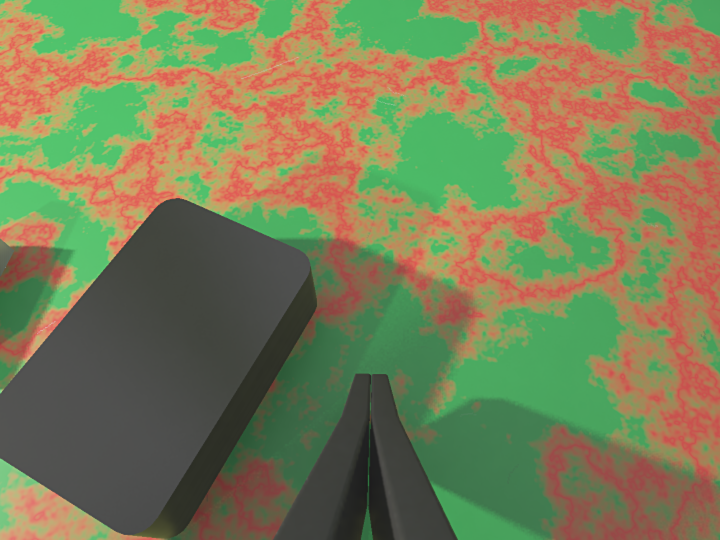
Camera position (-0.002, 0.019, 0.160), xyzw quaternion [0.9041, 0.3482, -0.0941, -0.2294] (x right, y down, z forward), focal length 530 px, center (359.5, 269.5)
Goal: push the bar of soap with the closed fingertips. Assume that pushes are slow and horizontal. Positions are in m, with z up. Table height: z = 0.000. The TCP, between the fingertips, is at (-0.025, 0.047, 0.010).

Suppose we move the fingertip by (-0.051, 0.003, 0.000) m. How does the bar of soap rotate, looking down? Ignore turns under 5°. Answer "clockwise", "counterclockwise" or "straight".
counterclockwise

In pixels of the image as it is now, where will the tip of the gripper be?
(255, 297)

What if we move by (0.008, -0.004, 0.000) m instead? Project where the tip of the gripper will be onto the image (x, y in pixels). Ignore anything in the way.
(383, 444)

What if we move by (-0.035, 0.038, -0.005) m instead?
(368, 262)

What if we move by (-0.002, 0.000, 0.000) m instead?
(364, 408)
